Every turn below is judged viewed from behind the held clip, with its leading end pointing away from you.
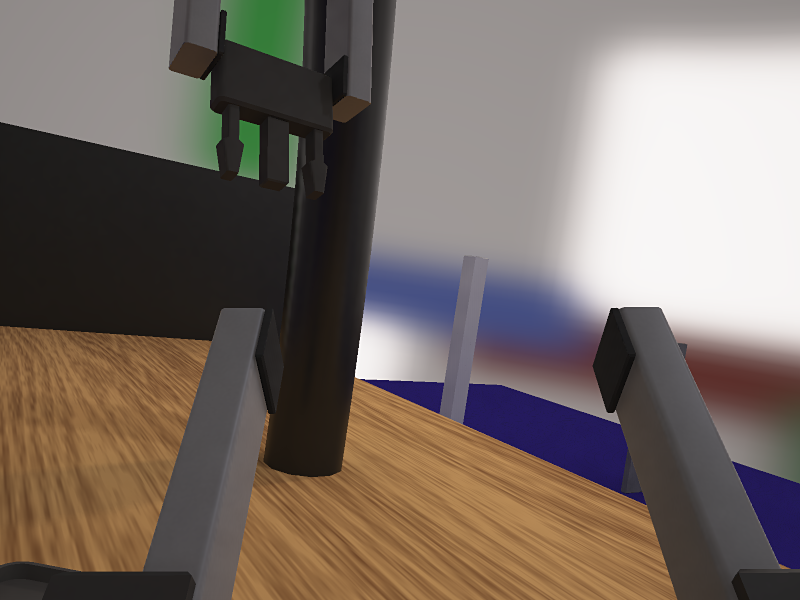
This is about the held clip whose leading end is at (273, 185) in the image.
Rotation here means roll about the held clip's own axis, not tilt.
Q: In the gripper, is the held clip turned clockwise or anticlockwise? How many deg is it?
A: 1.1° anticlockwise

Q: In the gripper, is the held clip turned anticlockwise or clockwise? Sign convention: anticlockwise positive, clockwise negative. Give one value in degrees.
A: +1.1
